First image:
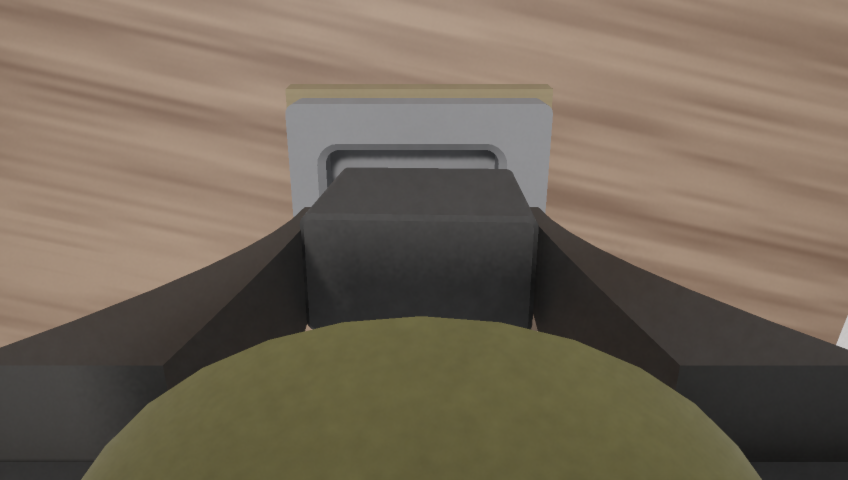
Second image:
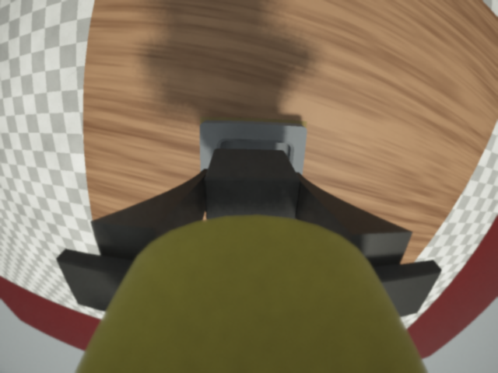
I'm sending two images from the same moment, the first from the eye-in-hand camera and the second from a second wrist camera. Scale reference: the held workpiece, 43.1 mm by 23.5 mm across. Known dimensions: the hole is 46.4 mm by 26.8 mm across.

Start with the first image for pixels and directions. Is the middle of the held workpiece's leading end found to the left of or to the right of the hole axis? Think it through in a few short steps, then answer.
Leading end at (426, 213), hole at (412, 200)
Gap along the axis ≈ 10.4 mm
Pushed straight in, it lands at (426, 201)
Its miss has a component of 14.2 px right
Scale that way ≈ 3.69 px/mm
Offset = 14.2 / 3.69 = 3.8 mm
So: right
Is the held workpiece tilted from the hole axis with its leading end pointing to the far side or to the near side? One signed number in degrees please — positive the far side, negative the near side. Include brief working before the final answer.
Leading end at (426, 213)
30 mm back along its center line: (421, 251)
If it were straight, that would be at (428, 257)
The difference has a component of 5.2 px to the near side
At about 4.49 px/mm, that's 5.2 / 4.49 = 1.2 mm
Its tail end leans asin(1.2 / 30) = 2° that way, so its leading end points to the far side
So: +2
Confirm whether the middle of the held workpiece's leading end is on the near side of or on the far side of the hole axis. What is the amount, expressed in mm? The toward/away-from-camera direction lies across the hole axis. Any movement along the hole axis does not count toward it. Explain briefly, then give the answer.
The first image: leading end at (426, 213), hole at (412, 200)
The second image: leading end at (248, 166), hole at (254, 162)
Let g be the gap along the axis, d the offset away from the first image's camera, and s the offset to the right in the first image
s ≈ 3.8 mm
In the first image it looks 3.0 mm out along the axis: 0.29 g + 0.96 d - 0.04 s = 3.0
In the second image it looks 2.6 mm out along the axis: 0.3 g - 0.95 d - 0.1 s = 2.6
Solving: g = 10.4 mm, d = 0.1 mm
So: 0.1 mm to the far side
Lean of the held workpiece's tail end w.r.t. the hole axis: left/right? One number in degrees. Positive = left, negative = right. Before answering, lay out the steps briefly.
Leading end at (426, 213)
30 mm back along its center line: (421, 251)
If it were straight, that would be at (428, 257)
The difference has a component of 6.7 px left
At about 4.83 px/mm, that's 6.7 / 4.83 = 1.4 mm
Its tail end leans asin(1.4 / 30) = 3° that way, so its leading end points right
So: +3
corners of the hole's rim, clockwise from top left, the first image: (323, 151), (500, 151), (495, 246), (329, 246)
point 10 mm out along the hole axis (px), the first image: (411, 211)
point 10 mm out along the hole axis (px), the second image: (255, 167)
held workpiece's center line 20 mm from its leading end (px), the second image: (250, 180)
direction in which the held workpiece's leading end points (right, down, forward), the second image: [-0.04, -0.42, 0.91]
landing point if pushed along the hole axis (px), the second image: (249, 161)
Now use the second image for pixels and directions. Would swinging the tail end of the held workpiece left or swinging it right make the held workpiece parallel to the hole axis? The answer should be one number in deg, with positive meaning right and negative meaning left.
-3
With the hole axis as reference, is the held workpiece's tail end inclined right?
yes
